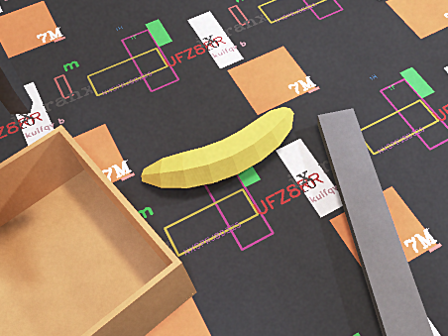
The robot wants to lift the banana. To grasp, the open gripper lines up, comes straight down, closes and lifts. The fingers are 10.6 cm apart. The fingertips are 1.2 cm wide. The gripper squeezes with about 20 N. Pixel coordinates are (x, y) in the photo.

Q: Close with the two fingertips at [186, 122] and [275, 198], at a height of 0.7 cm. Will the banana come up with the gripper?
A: Yes
